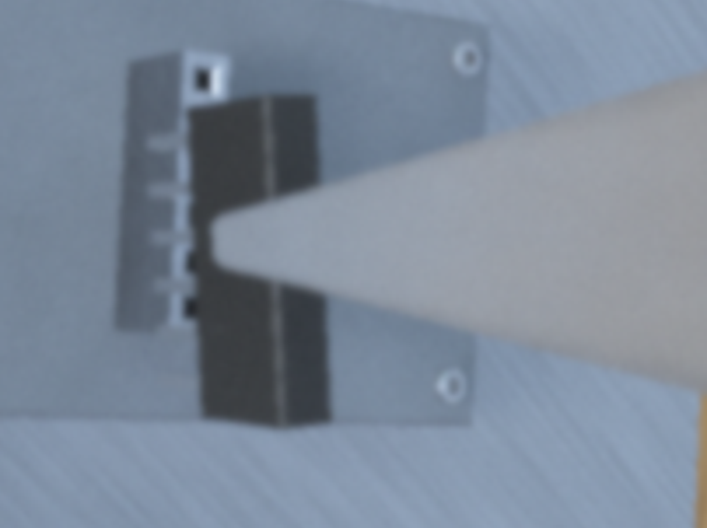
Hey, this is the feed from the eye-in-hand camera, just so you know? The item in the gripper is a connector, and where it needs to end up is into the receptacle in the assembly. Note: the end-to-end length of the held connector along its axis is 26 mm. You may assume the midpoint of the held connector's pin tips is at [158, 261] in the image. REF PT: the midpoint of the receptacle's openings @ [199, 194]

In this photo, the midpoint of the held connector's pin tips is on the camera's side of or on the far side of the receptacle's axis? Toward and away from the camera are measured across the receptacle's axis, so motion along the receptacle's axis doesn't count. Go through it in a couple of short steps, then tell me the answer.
Leading end at [158, 261], receptacle at [199, 194]
Gap along the axis ≈ 1.4 mm
Pushed straight in, it lands at [151, 261]
Its miss has a component of 50.2 px towards the camera
Scale that way ≈ 7.73 px/mm
Offset = 50.2 / 7.73 = 6.5 mm
=> Camera's side
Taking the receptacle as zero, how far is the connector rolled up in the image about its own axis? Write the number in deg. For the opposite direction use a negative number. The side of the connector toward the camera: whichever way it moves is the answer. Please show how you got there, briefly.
Across its leading end, its midline runs from [152, 136] to [164, 385]
Matched to the receptacle, that would run from [165, 137] to [152, 386]
So it's rolled about 7° down in the image
=> -7
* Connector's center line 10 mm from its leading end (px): [209, 261]
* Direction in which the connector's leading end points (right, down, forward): [-0.48, 0.00, 0.88]
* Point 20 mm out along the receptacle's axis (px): [309, 186]
